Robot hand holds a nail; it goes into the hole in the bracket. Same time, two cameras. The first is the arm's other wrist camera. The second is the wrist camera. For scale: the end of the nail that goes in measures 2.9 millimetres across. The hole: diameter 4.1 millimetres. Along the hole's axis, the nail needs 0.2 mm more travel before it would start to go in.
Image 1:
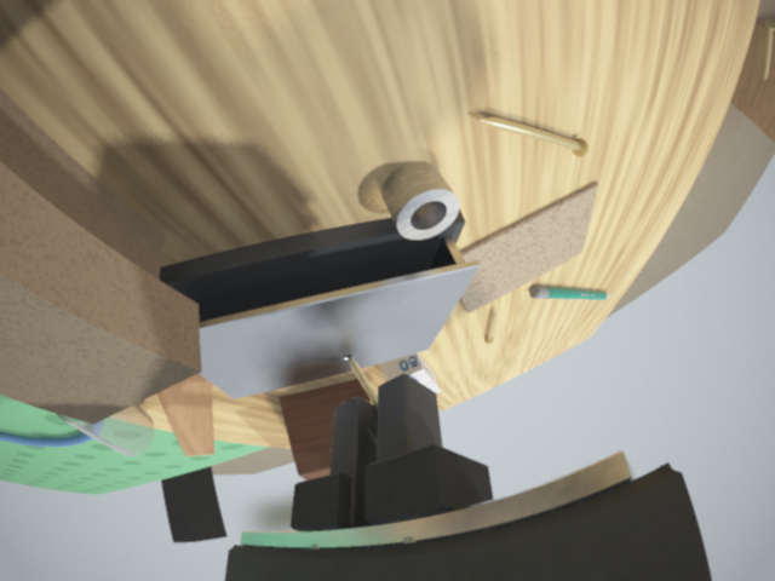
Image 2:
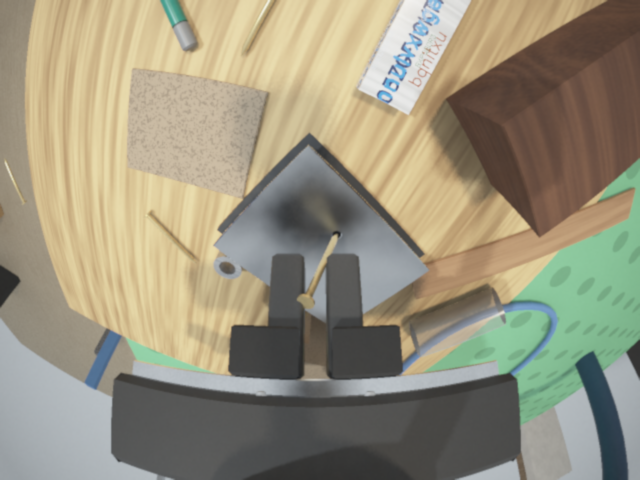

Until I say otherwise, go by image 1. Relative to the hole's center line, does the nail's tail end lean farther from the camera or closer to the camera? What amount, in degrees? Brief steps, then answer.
If it were straight, the nail would be seen about 72° from end-on
It's seen about 60° from end-on
Its tail end leans 72 - 60 = 12° closer to the camera, so its leading end points farther from the camera
Final answer: Closer, 12°

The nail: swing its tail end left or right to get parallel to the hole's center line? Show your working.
Leading end at (349, 357)
20 mm back along its center line: (375, 399)
If it were straight, that would be at (365, 407)
The difference has a component of 12.1 px right
At about 2.79 px/mm, that's 12.1 / 2.79 = 4.3 mm
Its tail end leans asin(4.3 / 20) = 12° that way, so its leading end points left
Final answer: Left
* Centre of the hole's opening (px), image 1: (348, 357)
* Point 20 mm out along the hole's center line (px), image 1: (363, 406)
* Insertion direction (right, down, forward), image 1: [-0.31, -0.84, 0.45]
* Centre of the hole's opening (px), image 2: (336, 235)
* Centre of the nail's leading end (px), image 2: (336, 234)
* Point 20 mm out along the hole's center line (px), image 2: (339, 261)
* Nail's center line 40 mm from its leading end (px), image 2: (309, 294)
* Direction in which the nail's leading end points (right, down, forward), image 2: [0.29, -0.55, 0.78]
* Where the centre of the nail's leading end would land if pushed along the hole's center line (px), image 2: (336, 233)
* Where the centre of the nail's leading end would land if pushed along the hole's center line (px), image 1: (349, 357)
